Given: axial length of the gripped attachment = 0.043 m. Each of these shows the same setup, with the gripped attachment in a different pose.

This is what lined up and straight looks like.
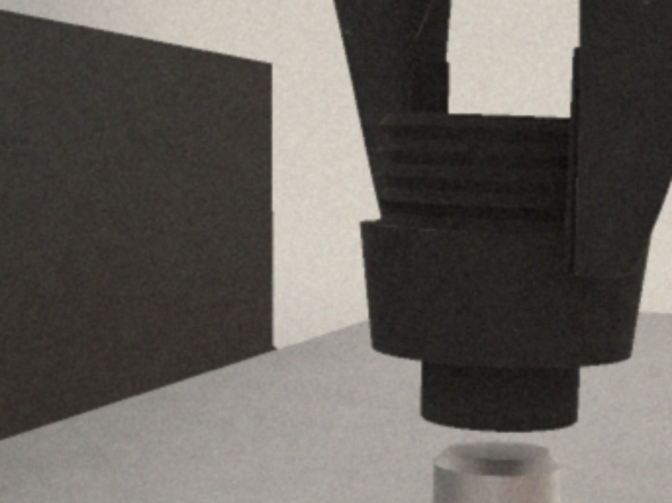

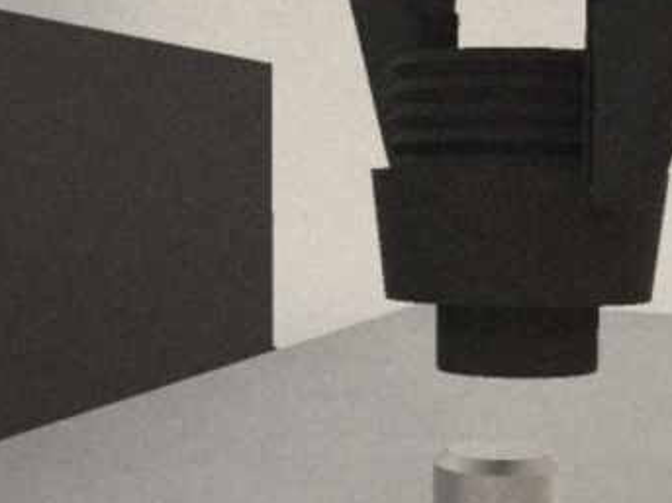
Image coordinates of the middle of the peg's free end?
(498, 449)
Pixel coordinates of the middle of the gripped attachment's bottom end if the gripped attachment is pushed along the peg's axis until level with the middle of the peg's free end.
(513, 454)

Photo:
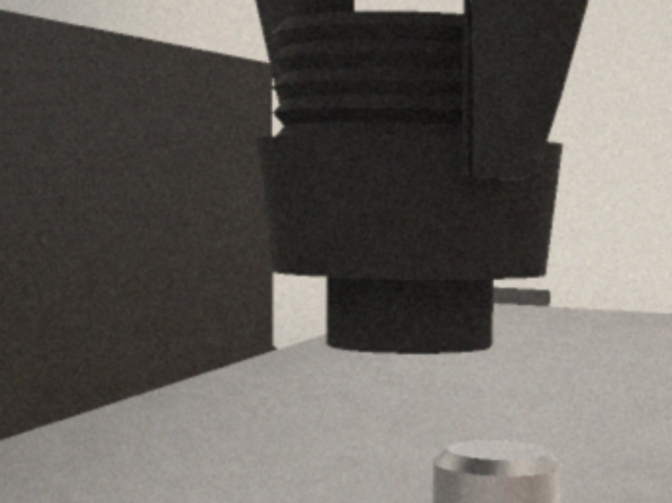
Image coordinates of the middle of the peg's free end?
(498, 449)
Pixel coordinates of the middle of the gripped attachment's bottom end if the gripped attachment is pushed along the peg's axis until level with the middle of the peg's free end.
(407, 457)

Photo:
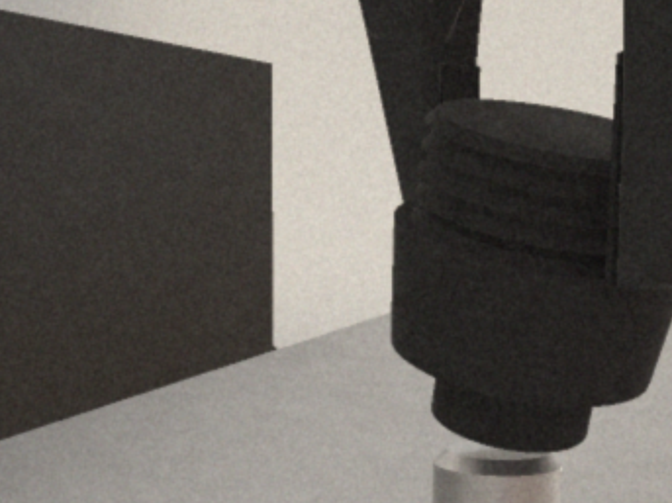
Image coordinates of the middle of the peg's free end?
(498, 449)
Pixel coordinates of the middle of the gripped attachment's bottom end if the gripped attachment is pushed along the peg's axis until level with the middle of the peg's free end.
(507, 451)

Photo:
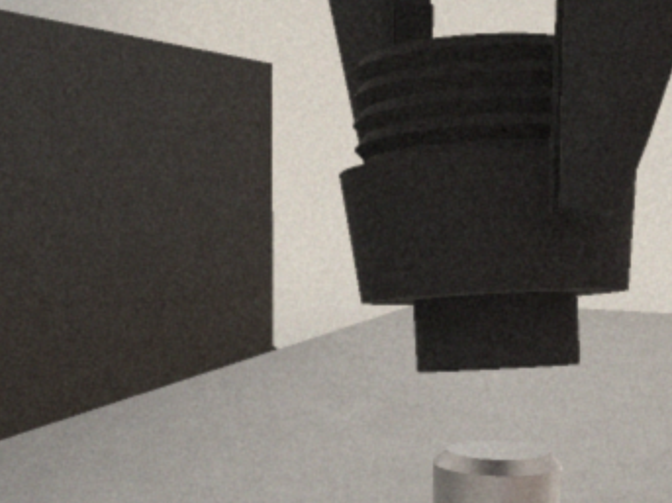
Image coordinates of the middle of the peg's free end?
(498, 449)
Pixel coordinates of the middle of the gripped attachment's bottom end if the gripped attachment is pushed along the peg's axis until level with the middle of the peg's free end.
(495, 457)

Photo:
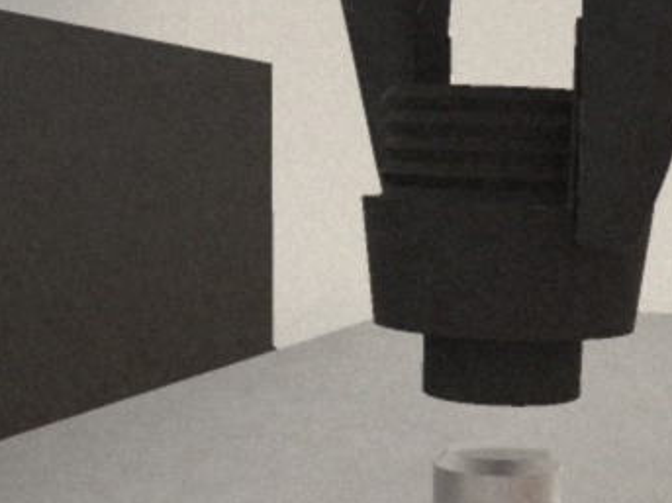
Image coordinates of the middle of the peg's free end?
(498, 449)
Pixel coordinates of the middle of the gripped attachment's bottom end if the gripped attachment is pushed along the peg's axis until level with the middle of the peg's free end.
(499, 449)

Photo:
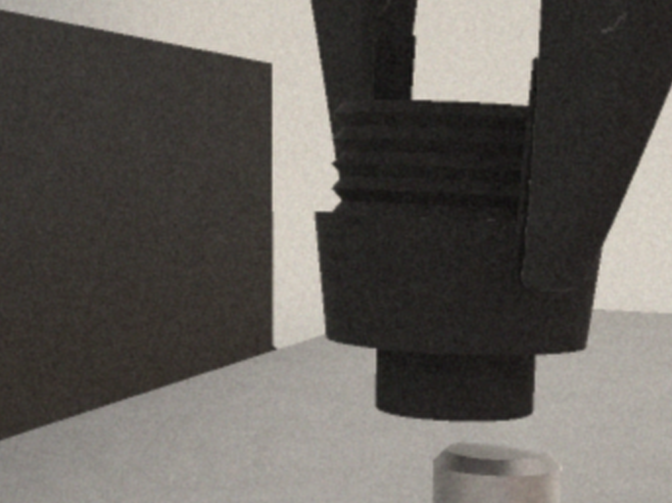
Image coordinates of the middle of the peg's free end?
(498, 449)
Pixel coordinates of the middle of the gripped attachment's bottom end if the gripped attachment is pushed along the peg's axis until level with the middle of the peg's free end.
(453, 448)

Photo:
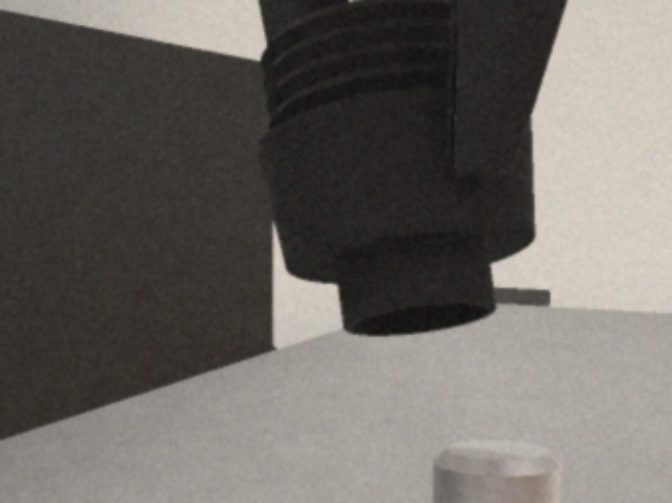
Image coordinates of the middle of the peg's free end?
(498, 449)
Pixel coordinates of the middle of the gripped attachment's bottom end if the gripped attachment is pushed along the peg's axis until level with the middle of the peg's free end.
(417, 437)
